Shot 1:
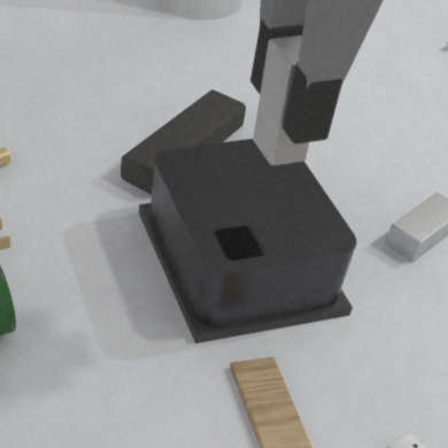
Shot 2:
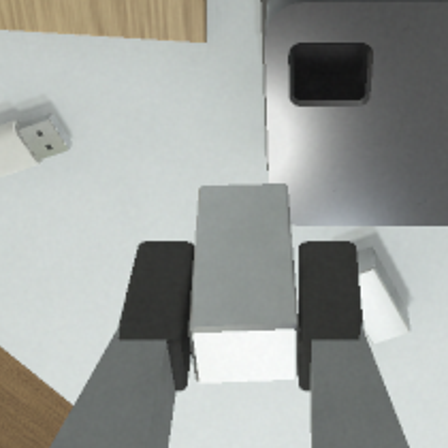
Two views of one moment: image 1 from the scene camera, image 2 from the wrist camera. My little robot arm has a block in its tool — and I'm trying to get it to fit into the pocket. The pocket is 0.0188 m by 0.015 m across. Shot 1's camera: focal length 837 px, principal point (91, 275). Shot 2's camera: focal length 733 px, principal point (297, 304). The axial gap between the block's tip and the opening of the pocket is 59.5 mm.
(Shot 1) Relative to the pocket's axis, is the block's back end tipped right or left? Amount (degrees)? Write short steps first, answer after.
Tip at (278, 150)
30 mm back along its center line: (293, 71)
If it were straight, that would be at (296, 74)
The difference has a component of 3.0 px left
At about 3.22 px/mm, that's 3.0 / 3.22 = 0.9 mm
Its back end leans asin(0.9 / 30) = 2° that way, so its tip points right
Final answer: 2° left

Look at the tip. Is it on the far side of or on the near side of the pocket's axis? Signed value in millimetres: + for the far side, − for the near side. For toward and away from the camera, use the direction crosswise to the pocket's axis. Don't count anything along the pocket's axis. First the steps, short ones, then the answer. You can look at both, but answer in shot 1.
Shot 1: tip at (278, 150), pocket at (239, 240)
Shot 2: tip at (244, 210), pocket at (330, 75)
Let g be the gap along the axis, d the offset away from shot 1's camera, and s the offset to the right in shot 1
s ≈ 7.2 mm
In shot 1 it looks 32.6 mm out along the axis: 0.74 g + 0.67 d - 0.01 s = 32.6
In shot 2 it looks -18.2 mm across the axis (right is positive): 0.82 d - 0.58 s = -18.2
Solving: g = 59.6 mm, d = -17.1 mm
Final answer: -17.1

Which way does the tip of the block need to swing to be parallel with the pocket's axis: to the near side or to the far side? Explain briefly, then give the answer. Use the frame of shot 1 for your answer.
If it were straight, the block would be seen about 54° from end-on
It's seen about 57° from end-on
Its back end leans 57 - 54 = 3° to the far side, so its tip points to the near side
Final answer: Far side

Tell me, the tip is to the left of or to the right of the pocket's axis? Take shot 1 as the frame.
Right

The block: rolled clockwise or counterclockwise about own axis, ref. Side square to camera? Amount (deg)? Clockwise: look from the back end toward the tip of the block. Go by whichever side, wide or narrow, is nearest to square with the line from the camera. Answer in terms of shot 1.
29° counterclockwise
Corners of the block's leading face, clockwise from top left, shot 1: (254, 140), (285, 136), (303, 161), (271, 165)
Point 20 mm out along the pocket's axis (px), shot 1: (246, 203)
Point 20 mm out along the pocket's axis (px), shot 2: (333, 116)
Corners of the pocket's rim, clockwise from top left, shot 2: (292, 47), (369, 47), (365, 102), (293, 102)
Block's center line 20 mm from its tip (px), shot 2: (245, 279)
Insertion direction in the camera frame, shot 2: [0.00, -0.70, 0.72]
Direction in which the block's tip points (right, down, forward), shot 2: [-0.06, -0.69, 0.72]
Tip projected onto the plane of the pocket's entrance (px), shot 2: (256, 67)
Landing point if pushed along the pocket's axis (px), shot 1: (250, 273)

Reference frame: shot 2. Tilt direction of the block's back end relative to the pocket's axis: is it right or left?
Right
